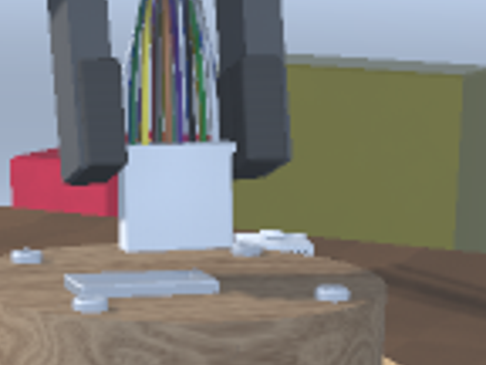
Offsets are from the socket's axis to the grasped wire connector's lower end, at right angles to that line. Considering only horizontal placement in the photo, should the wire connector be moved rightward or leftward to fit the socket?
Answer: It should be moved leftward.

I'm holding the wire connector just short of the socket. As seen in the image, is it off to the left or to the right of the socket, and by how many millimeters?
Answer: To the right, 7.2 mm

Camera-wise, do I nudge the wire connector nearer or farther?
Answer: nearer
